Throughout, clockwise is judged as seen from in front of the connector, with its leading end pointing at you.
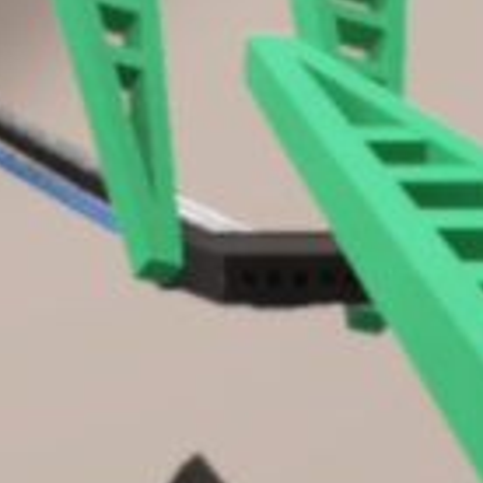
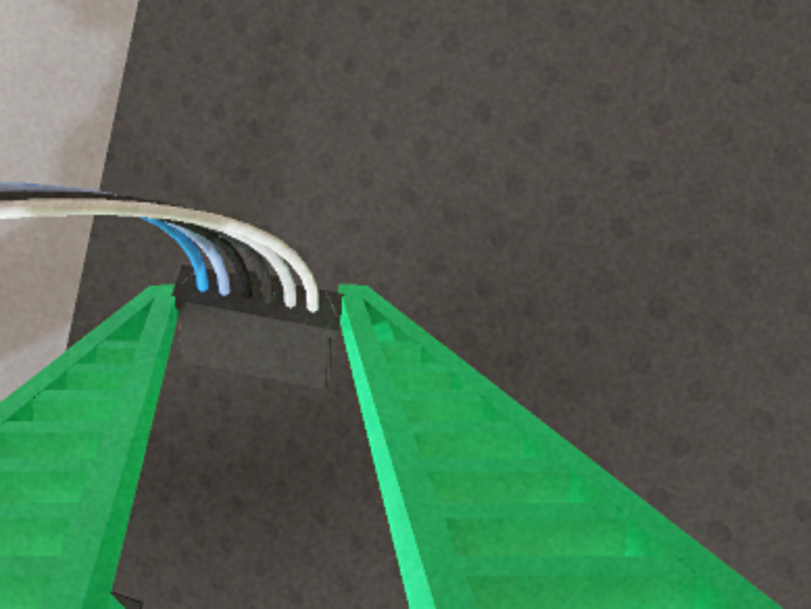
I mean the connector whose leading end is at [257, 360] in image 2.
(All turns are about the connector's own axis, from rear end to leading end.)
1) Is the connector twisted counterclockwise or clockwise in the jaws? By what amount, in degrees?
13 deg counterclockwise
